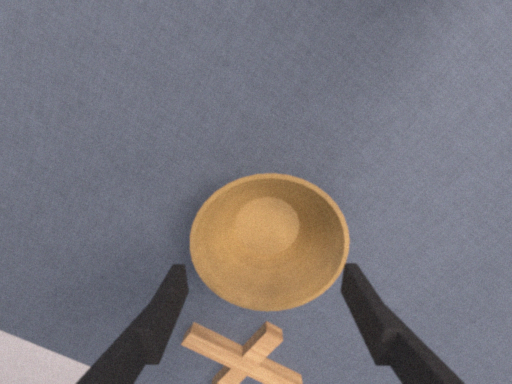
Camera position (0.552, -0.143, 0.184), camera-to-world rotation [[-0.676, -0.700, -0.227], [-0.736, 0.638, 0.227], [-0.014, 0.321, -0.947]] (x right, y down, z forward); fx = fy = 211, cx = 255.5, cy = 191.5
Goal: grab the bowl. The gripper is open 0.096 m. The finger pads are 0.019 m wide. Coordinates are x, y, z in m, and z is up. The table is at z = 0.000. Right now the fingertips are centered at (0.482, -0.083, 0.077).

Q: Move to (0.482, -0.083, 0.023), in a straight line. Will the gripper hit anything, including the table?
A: Yes
